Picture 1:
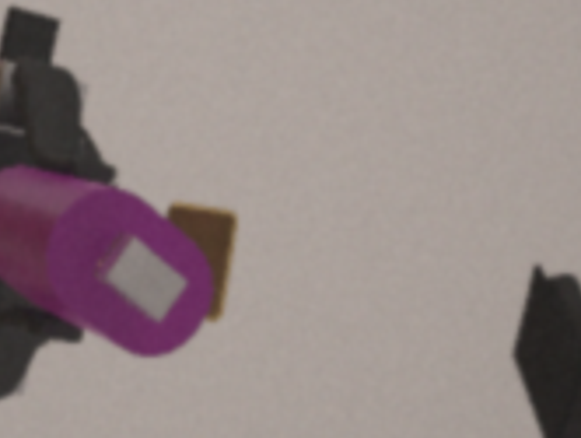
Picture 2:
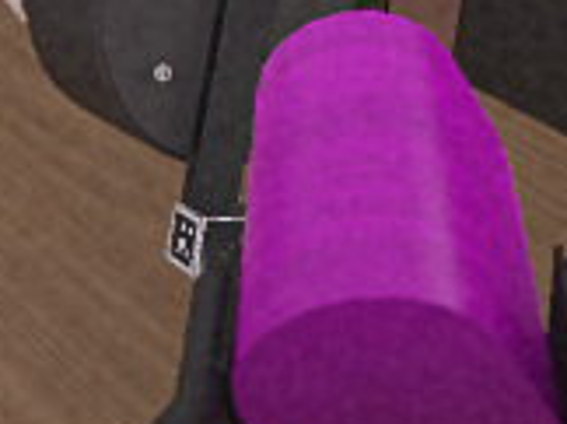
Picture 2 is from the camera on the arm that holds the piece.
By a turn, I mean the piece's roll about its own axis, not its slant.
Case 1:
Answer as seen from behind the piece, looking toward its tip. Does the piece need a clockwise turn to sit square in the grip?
yes
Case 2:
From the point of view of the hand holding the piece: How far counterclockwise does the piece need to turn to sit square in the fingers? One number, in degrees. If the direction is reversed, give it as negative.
-26
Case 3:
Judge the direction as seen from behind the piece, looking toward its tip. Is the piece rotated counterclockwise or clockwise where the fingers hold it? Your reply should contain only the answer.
counterclockwise
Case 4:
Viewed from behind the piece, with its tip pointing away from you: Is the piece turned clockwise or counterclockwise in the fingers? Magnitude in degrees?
26° counterclockwise
